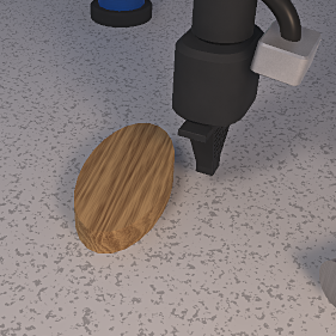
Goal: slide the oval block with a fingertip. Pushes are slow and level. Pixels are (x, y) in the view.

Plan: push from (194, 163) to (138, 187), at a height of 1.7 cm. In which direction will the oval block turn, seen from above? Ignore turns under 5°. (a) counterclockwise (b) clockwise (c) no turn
b
